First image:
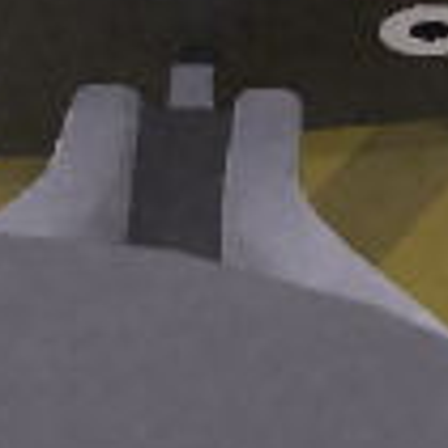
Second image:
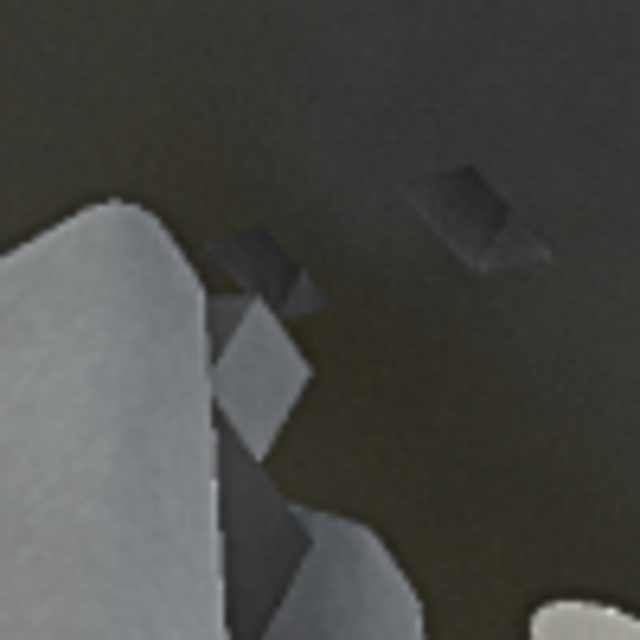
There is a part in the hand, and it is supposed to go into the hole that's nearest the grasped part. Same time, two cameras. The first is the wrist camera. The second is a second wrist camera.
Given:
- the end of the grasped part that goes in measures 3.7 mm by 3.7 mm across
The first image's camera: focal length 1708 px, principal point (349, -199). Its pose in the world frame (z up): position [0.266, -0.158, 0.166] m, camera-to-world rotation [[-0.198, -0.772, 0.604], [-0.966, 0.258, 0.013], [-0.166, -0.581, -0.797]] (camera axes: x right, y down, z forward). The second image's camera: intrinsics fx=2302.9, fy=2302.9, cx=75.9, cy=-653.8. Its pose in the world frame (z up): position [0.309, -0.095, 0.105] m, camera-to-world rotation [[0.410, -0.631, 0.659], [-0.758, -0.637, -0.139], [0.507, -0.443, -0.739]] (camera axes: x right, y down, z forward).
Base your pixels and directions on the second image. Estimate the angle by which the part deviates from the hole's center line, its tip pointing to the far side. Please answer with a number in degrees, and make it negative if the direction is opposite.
4
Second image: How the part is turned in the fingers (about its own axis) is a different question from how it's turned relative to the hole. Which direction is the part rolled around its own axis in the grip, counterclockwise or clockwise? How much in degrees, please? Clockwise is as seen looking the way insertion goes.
Unclear from this view: somewhere between 21 degrees clockwise and 9 degrees counterclockwise. I'd look again from closer, or from another side.
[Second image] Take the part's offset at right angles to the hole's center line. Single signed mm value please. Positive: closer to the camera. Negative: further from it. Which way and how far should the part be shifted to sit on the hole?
-1.3
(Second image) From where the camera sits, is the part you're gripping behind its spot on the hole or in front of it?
In front
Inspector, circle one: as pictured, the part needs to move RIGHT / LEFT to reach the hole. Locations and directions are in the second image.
Left
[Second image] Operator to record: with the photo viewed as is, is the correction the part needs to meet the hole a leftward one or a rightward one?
Leftward
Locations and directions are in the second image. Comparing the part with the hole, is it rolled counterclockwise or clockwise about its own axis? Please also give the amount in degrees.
Hard to tell from this view: probably between 25 degrees clockwise and 4 degrees counterclockwise. A closer look or another angle would help.
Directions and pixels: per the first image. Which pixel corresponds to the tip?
(193, 75)
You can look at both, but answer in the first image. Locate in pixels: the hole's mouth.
(197, 53)
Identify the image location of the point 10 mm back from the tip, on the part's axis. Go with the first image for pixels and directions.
(185, 172)
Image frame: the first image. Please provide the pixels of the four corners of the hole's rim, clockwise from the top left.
(170, 44), (214, 40), (224, 61), (181, 65)
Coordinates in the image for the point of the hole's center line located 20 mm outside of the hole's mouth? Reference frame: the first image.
(190, 255)
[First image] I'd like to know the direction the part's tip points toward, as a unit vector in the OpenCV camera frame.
[0.01, -0.76, 0.65]
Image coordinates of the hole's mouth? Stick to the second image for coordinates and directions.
(267, 274)
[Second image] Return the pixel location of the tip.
(249, 333)
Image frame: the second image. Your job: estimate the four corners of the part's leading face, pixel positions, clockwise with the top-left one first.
(189, 297), (259, 293), (312, 370), (240, 372)
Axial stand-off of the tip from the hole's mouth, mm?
3.1 mm
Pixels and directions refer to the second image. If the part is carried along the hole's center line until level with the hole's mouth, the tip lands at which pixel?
(289, 269)
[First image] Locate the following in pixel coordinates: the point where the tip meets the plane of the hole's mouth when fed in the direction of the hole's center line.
(194, 46)
